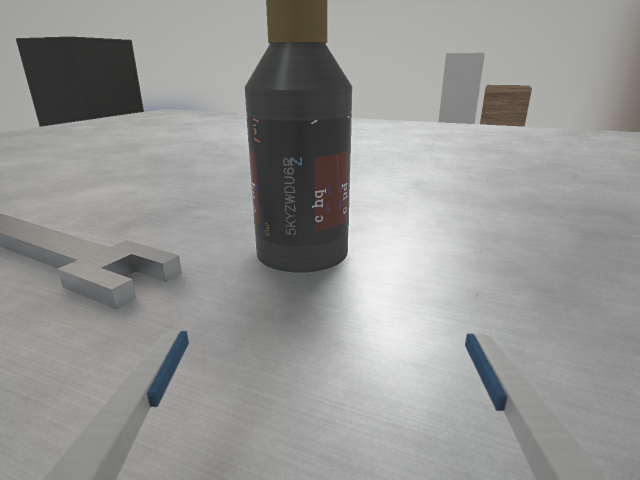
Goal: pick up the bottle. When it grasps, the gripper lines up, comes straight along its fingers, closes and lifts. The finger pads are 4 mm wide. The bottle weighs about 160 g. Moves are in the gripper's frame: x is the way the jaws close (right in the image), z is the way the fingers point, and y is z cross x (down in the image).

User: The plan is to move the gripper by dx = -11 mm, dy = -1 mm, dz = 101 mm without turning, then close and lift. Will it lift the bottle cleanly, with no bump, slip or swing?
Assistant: No

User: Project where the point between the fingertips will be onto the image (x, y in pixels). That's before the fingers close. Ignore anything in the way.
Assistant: (305, 208)
